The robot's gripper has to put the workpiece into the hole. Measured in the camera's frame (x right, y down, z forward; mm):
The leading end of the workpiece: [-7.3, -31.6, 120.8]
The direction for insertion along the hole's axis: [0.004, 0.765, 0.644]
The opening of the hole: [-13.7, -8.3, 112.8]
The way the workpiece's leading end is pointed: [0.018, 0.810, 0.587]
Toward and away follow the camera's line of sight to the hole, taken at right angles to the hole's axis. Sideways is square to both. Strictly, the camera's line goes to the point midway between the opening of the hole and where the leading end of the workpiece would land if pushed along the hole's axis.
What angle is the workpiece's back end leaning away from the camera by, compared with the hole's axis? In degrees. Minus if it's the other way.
4.2

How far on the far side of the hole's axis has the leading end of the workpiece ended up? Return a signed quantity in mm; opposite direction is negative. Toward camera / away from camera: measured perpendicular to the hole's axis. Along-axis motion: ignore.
20.3

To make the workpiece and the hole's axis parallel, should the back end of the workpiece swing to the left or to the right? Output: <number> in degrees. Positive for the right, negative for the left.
0.4

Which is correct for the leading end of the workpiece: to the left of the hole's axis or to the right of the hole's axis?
right
